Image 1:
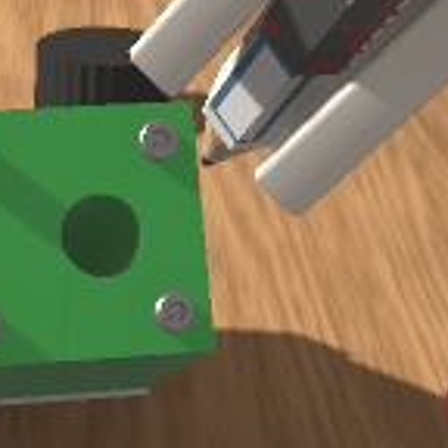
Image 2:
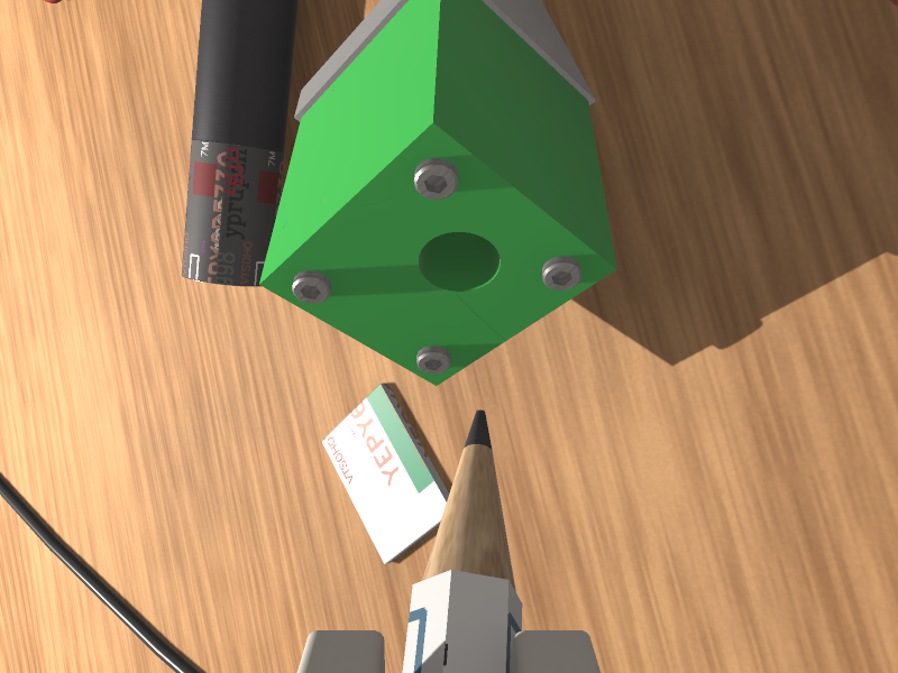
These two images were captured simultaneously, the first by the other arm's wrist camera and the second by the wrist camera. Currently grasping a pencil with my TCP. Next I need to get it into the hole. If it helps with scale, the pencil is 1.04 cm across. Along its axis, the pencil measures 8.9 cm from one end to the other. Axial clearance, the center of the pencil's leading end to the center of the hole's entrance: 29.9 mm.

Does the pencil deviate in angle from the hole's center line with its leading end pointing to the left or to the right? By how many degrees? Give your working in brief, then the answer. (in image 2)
Leading end at (480, 412)
20 mm back along its center line: (468, 588)
If it were straight, that would be at (481, 589)
The difference has a component of 13.2 px to the left
At about 10.8 px/mm, that's 13.2 / 10.8 = 1.2 mm
Its tail end leans asin(1.2 / 20) = 3° that way, so its leading end points to the right
Answer: 3° right
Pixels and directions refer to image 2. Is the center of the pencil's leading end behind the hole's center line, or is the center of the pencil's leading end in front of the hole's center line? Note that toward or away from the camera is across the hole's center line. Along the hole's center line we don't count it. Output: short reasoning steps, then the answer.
Image 2: leading end at (480, 412), hole at (459, 262)
Image 1: leading end at (205, 162), hole at (102, 235)
Let g be the gap along the axis, d the offset away from image 2's camera, and s the offset to the right in image 2
s ≈ 2.7 mm
In image 2 it looks 16.2 mm out along the axis: 0.69 g + 0.72 d - 0.01 s = 16.2
In image 1 it looks 14.9 mm out along the axis: 0.3 g - 0.95 d + 0.08 s = 14.9
Solving: g = 29.8 mm, d = -6.0 mm
Answer: in front
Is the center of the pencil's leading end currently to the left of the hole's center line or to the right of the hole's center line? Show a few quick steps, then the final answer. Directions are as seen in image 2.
Leading end at (480, 412), hole at (459, 262)
Gap along the axis ≈ 29.9 mm
Pushed straight in, it lands at (479, 230)
Its miss has a component of 19.9 px to the right
Scale that way ≈ 7.3 px/mm
Offset = 19.9 / 7.3 = 2.7 mm
Answer: right
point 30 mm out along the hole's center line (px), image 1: (157, 183)
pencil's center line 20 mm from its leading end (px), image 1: (247, 109)
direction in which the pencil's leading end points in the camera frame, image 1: [-0.11, 0.09, 0.99]
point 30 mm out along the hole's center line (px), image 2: (456, 443)
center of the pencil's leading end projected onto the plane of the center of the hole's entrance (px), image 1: (144, 217)
